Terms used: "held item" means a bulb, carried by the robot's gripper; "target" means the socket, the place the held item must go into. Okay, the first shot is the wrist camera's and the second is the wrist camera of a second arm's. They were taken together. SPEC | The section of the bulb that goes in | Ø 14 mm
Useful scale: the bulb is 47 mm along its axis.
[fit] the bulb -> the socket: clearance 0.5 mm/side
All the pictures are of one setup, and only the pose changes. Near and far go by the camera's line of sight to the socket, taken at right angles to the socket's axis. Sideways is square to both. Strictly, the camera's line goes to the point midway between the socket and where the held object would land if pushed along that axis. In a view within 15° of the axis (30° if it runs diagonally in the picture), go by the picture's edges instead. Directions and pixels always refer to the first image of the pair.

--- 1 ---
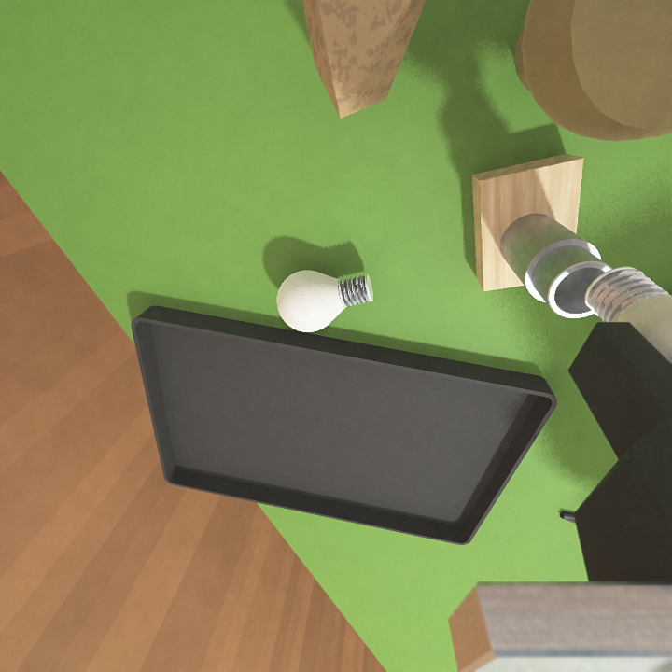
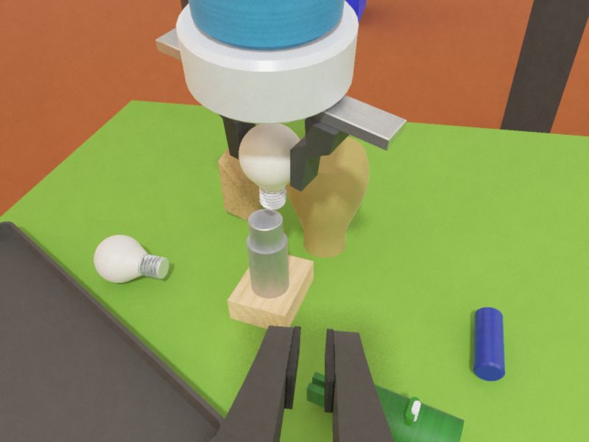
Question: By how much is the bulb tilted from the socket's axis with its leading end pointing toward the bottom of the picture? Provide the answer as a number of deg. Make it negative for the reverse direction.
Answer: -2
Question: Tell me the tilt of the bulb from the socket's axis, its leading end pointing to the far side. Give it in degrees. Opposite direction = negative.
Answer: -11
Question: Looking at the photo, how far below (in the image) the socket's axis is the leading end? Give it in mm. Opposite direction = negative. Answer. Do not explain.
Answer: -5.4
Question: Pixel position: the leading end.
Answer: (611, 288)
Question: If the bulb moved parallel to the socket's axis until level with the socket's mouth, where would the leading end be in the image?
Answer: (595, 274)
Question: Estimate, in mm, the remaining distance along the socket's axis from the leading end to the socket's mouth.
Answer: 9.3 mm

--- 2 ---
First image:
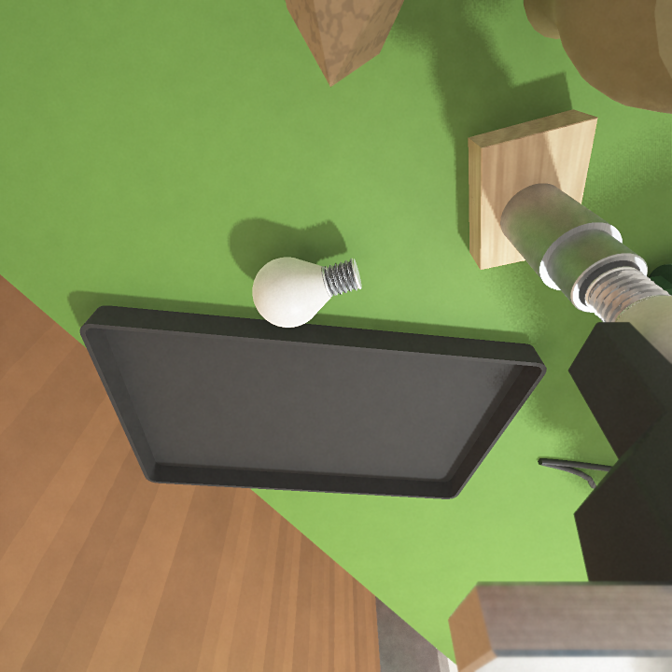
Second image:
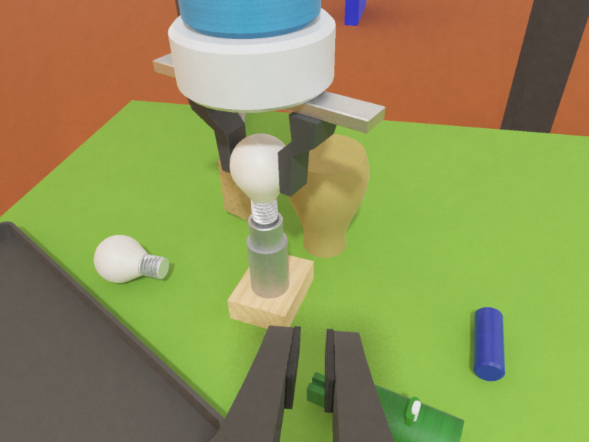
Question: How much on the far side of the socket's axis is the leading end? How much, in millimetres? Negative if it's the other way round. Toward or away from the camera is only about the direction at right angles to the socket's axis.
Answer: 0.0
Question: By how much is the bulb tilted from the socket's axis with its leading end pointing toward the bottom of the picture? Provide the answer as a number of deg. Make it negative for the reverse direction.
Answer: 0
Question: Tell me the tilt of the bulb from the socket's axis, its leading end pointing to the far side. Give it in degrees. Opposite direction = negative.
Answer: 0
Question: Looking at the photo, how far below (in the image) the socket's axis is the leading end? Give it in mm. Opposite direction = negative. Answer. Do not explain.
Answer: 0.0
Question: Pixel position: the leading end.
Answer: (611, 288)
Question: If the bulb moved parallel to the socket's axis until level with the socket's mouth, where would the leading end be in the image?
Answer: (608, 285)
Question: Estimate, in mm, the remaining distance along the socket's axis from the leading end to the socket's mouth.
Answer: 1.3 mm

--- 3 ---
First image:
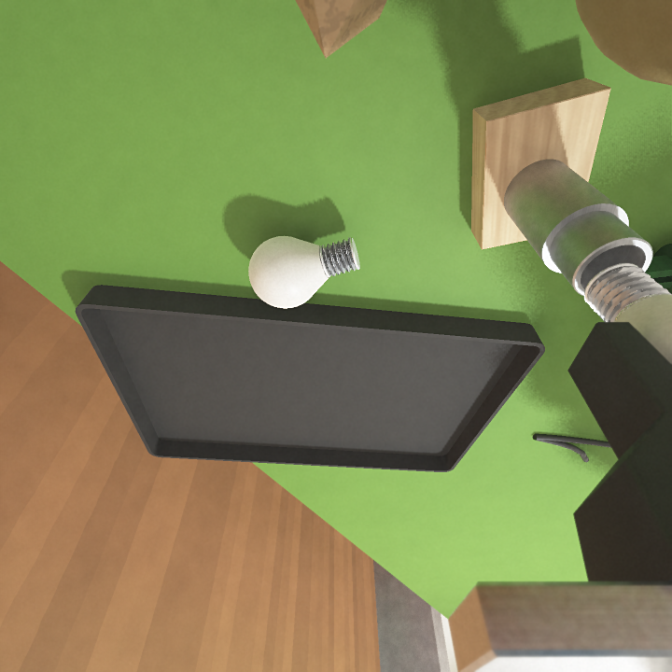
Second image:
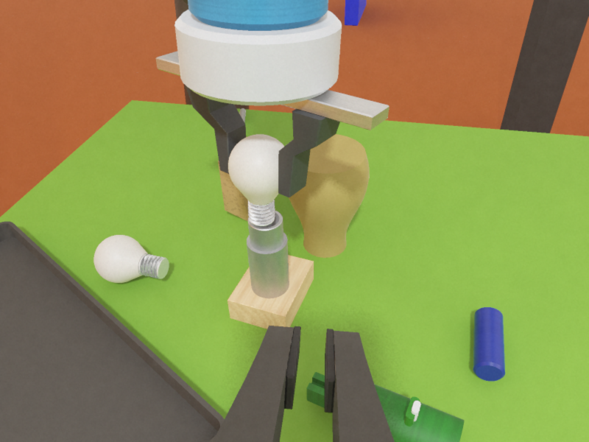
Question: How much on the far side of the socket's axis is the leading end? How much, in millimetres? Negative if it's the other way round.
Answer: 1.9
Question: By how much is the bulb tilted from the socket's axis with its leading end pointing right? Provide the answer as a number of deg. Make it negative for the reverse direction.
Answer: -2
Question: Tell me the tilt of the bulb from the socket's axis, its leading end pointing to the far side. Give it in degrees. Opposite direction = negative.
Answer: 0
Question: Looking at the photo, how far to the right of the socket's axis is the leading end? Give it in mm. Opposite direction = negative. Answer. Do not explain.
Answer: -2.3
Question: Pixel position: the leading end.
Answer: (611, 284)
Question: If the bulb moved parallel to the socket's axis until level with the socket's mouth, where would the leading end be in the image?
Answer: (606, 279)
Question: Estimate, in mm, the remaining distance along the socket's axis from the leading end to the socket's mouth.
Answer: 2.1 mm

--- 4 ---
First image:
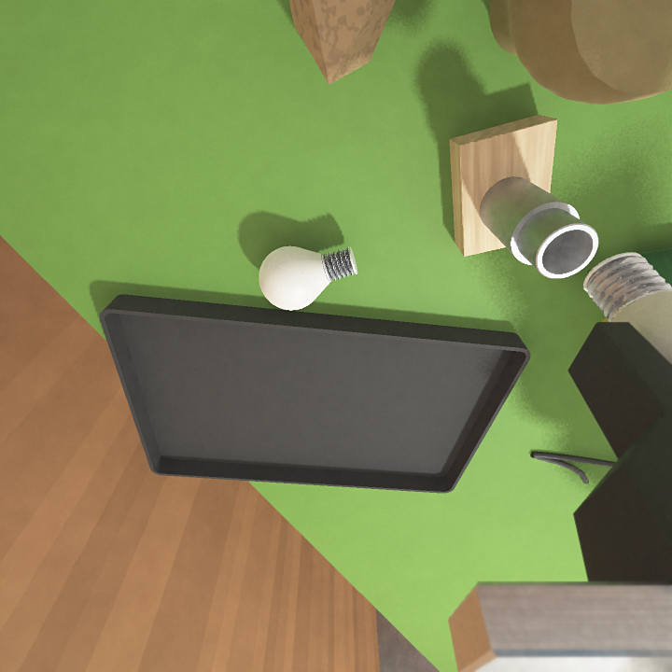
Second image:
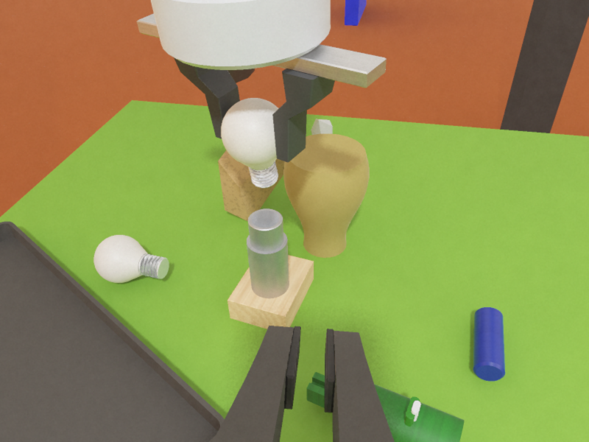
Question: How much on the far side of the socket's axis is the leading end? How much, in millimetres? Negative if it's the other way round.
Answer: -4.2
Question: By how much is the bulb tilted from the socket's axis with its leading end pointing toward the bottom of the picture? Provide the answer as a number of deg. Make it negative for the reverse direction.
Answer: -10
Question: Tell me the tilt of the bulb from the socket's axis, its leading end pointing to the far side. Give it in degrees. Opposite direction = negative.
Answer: -12
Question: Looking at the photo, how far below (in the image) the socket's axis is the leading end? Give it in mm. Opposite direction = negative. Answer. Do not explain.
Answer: -2.8
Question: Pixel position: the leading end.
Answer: (611, 272)
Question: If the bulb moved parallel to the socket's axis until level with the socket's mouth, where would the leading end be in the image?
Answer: (566, 238)
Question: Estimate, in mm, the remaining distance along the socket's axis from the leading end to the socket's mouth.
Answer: 22.5 mm
